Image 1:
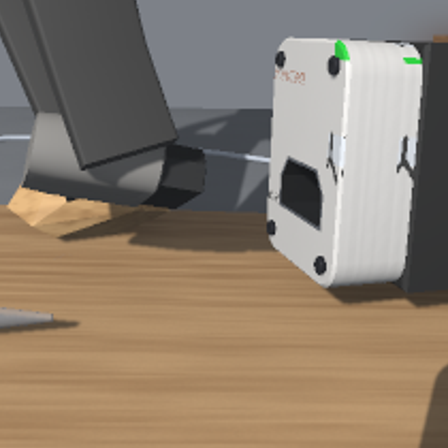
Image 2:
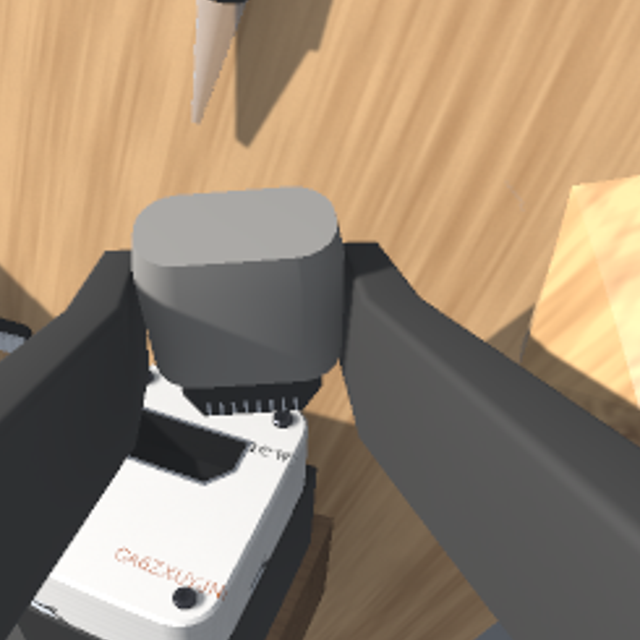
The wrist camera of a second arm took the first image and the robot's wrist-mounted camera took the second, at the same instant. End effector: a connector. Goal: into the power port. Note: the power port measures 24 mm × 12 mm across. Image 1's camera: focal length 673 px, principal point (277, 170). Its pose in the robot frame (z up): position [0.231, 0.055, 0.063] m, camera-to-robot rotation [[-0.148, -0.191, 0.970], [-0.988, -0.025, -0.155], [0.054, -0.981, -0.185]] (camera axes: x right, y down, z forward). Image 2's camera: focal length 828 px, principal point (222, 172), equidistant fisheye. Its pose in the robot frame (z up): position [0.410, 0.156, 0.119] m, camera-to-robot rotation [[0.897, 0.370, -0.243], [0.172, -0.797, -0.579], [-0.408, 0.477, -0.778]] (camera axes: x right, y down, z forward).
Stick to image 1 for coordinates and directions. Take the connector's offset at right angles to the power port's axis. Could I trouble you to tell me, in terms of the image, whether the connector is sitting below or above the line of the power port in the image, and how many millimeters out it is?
Above, 3 mm

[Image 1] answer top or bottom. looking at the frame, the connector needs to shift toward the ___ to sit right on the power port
bottom

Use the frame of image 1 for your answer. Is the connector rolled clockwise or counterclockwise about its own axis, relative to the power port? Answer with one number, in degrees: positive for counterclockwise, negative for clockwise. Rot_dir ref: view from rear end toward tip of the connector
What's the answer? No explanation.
24

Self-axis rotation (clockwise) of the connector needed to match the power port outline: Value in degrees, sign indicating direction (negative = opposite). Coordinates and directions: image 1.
24

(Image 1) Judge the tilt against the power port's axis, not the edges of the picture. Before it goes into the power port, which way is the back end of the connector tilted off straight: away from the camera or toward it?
The back end is tilted 2° toward the camera.

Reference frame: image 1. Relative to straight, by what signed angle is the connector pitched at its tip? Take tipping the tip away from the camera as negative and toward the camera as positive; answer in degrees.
-2°

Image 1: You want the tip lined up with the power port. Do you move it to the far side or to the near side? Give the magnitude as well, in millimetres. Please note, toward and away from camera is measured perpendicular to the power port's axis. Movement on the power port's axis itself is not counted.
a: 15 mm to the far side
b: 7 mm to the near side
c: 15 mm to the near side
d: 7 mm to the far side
c

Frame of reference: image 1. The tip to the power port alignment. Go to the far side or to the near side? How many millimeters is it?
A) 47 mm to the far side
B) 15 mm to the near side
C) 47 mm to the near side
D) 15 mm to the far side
B

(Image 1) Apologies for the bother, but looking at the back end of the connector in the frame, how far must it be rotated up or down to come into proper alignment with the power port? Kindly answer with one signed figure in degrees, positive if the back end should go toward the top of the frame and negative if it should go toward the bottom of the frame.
-11°
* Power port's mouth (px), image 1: (300, 190)
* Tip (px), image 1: (191, 179)
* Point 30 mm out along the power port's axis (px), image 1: (176, 193)
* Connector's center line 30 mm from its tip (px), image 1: (66, 157)
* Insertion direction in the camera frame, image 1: [0.93, -0.02, 0.36]
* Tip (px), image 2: (252, 385)
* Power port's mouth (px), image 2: (178, 446)
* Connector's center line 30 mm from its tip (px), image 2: (238, 266)
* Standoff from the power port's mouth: 23 mm
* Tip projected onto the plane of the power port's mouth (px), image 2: (252, 470)
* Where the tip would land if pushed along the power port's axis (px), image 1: (276, 177)

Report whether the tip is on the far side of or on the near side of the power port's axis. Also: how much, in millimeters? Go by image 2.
Near side, 7 mm
